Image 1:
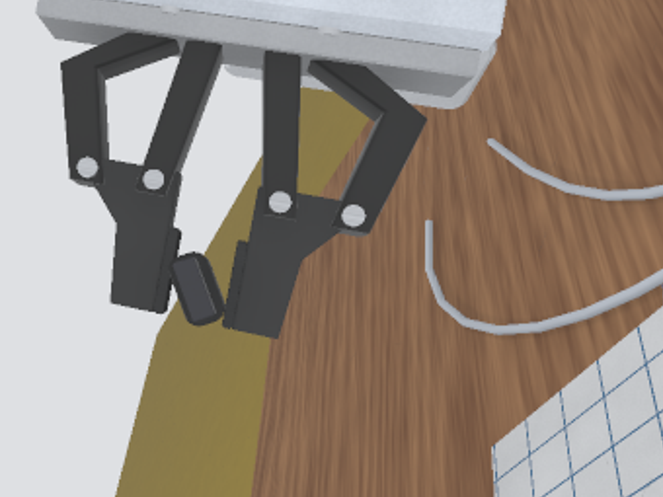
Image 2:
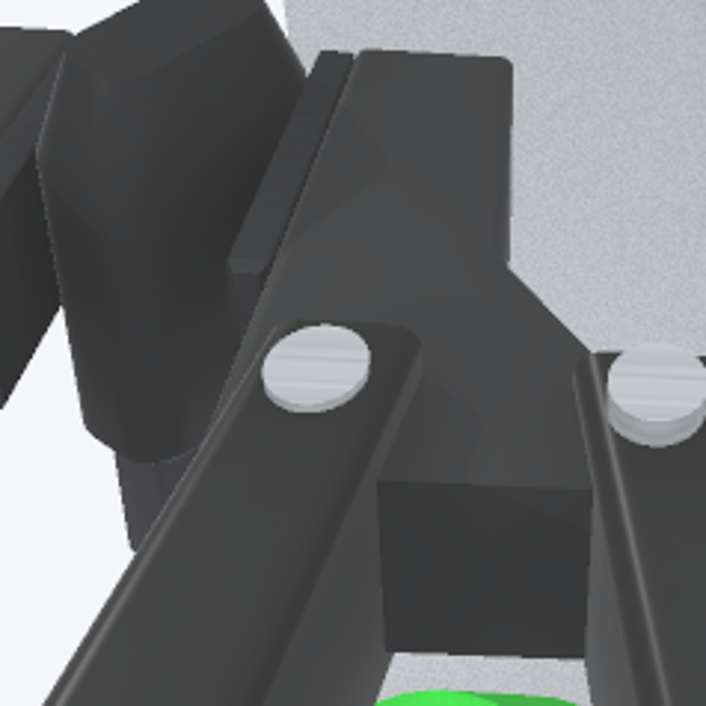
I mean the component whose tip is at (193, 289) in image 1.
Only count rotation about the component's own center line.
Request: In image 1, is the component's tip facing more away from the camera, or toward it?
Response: Toward
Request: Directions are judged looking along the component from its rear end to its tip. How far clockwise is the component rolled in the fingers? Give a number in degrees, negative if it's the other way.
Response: 30.7
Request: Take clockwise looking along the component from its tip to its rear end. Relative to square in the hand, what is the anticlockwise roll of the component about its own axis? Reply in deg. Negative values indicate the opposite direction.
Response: 30.7
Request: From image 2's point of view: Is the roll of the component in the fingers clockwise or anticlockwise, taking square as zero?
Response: Clockwise
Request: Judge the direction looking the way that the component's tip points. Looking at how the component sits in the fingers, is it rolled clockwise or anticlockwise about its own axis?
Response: Clockwise
